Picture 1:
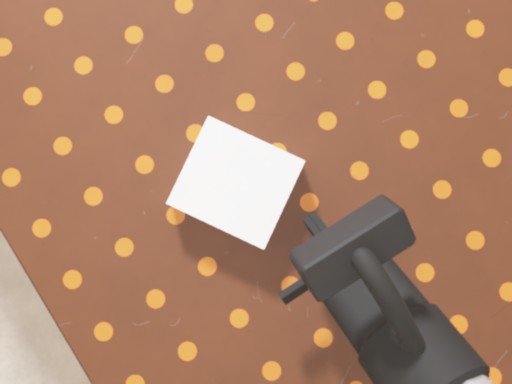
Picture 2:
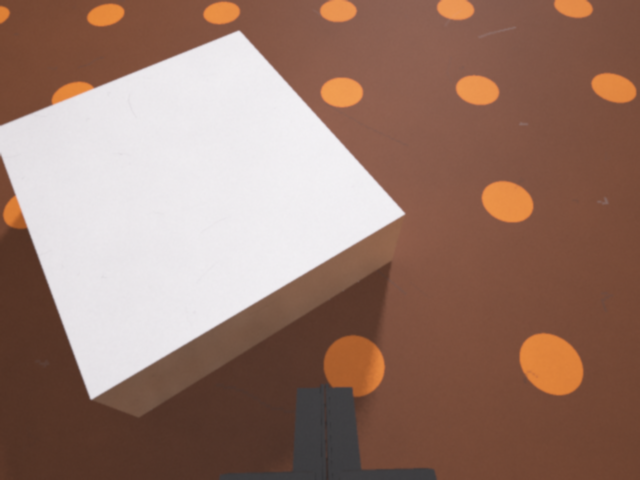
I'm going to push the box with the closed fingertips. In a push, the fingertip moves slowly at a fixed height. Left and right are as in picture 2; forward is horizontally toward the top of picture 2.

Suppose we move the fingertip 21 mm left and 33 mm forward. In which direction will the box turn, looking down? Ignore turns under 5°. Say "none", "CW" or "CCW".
none
